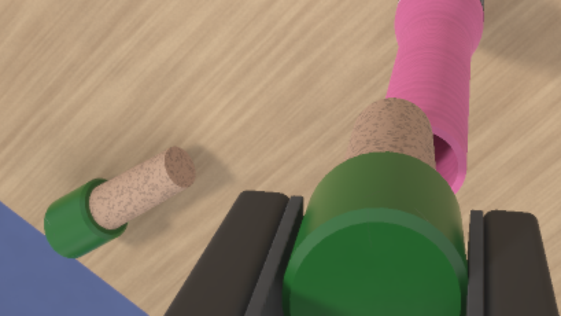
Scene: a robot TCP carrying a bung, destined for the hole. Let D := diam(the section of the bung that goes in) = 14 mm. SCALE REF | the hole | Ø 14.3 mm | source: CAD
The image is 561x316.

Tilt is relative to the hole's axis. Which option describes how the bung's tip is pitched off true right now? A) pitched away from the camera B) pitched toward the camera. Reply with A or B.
A
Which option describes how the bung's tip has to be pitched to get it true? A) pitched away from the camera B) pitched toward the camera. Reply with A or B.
B
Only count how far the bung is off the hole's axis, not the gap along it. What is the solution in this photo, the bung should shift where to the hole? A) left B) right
B
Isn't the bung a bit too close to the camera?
Yes
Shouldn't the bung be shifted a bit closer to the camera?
No
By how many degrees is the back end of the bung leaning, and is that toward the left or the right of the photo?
2.9°, toward the right.
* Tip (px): (392, 136)
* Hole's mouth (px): (418, 166)
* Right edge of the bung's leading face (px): (431, 143)
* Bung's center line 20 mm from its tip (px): (387, 191)
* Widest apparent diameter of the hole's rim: 81 px
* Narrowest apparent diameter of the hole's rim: 69 px
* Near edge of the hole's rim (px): (424, 131)
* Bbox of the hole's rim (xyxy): [378, 130, 458, 200]
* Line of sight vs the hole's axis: 34.4°
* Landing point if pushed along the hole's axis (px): (397, 116)
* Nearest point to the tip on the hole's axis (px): (414, 188)
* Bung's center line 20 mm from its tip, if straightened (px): (375, 215)
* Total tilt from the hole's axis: 11.8°
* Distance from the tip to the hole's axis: 10 mm
